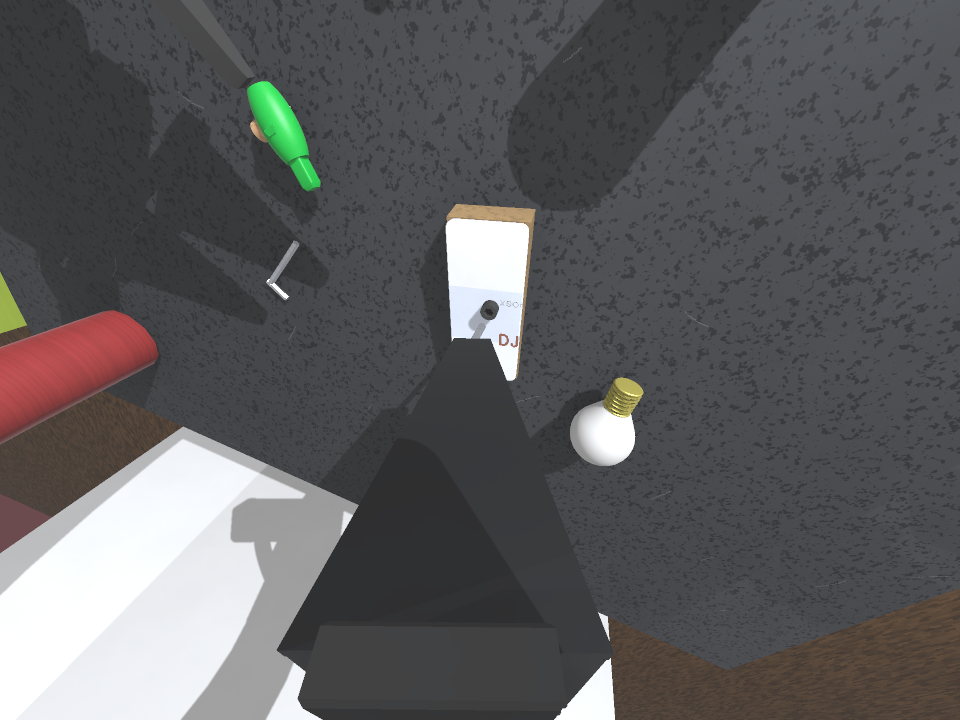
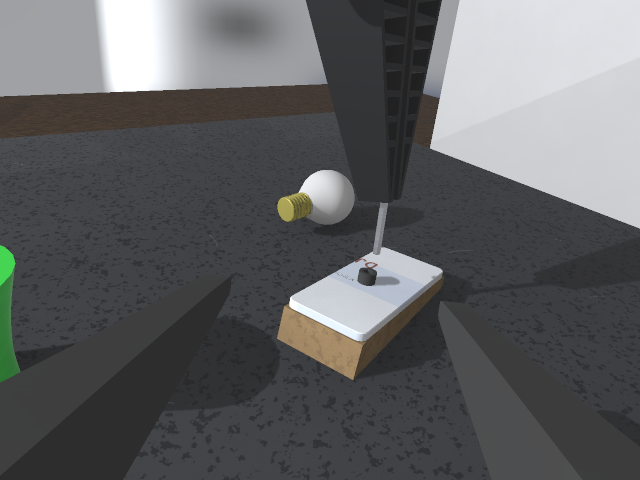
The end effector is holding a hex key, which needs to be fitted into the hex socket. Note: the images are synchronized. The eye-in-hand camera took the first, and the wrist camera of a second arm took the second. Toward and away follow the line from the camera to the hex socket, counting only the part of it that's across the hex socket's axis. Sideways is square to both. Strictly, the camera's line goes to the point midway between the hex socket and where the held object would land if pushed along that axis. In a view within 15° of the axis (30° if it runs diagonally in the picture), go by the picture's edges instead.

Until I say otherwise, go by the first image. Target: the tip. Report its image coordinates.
(482, 326)

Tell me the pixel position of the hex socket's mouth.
(488, 312)

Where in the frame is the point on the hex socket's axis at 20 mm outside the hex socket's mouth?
(479, 331)

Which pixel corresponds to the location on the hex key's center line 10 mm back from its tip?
(477, 334)

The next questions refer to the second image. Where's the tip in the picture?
(376, 253)

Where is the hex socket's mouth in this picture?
(368, 271)

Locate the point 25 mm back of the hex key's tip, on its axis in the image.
(383, 209)

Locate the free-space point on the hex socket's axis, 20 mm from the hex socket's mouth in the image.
(375, 235)

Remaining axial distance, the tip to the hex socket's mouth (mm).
10 mm

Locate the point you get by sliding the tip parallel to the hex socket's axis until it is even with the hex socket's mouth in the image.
(372, 270)

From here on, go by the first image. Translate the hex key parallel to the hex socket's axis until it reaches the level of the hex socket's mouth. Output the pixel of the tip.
(486, 317)

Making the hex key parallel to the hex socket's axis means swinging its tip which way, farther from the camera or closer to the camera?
closer

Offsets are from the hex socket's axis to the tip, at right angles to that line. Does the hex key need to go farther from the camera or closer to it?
Closer to the camera, by 3 mm.

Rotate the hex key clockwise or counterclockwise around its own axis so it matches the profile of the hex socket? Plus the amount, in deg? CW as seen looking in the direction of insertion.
Can't tell exactly from this view: somewhere between 14 degrees clockwise and 22 degrees counterclockwise. A closer look or another angle would help.

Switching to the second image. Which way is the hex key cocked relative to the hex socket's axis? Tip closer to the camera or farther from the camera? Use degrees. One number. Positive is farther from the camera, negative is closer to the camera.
+7

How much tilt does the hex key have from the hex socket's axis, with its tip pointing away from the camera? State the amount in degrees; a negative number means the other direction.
+7

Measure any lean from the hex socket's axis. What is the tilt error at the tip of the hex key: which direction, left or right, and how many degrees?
Right, 3°

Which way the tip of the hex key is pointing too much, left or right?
It points too much to the right.

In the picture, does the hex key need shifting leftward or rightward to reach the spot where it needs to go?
It needs shifting leftward.

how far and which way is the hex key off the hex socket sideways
2 mm right
